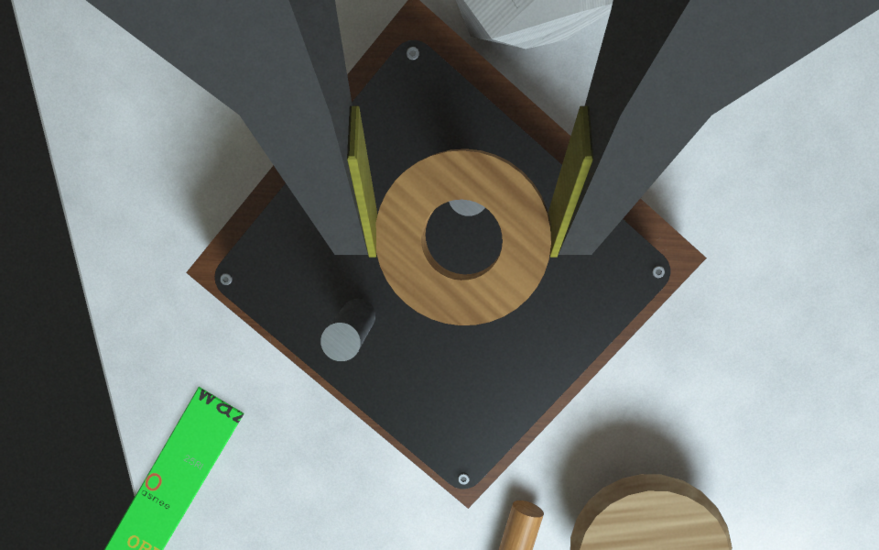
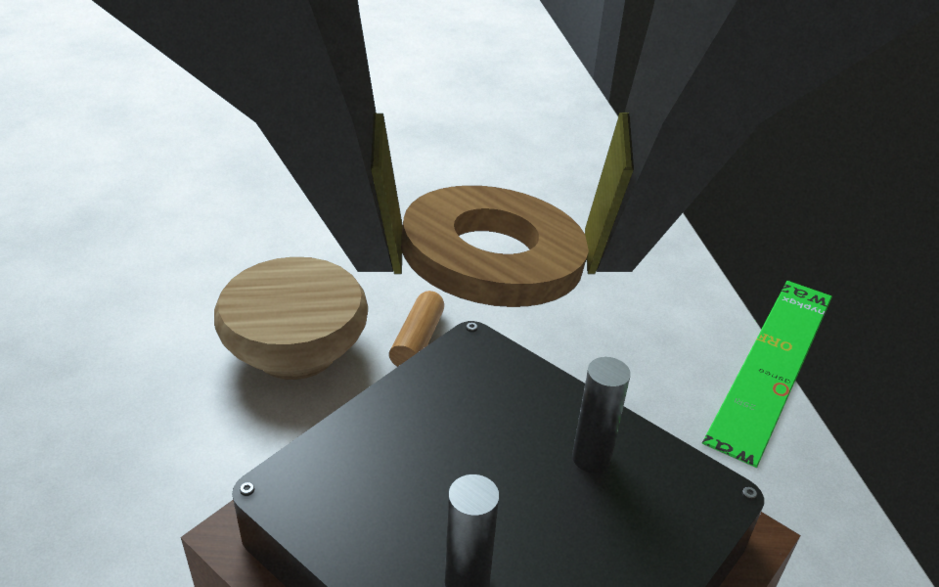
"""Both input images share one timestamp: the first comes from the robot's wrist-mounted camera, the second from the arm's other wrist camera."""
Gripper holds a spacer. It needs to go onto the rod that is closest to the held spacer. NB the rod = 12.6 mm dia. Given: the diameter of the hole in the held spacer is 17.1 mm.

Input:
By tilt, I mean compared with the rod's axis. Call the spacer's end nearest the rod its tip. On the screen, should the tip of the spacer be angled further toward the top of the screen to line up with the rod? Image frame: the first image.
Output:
No

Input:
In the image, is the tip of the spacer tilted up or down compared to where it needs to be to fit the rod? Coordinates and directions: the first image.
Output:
up

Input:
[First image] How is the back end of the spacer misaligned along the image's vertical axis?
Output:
Tilted down

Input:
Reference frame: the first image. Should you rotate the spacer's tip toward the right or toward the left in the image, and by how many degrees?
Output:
Toward the left, 6°

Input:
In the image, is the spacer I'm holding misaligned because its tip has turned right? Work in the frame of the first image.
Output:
Yes

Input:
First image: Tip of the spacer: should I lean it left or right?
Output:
Left.

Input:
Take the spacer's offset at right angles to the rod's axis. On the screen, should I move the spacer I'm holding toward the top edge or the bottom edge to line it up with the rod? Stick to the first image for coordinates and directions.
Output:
top

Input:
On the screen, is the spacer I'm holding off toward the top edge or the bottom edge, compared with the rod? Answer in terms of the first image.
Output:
bottom

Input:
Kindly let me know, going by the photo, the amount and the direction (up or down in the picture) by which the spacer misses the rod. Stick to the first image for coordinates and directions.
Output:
Down, 3.8 mm
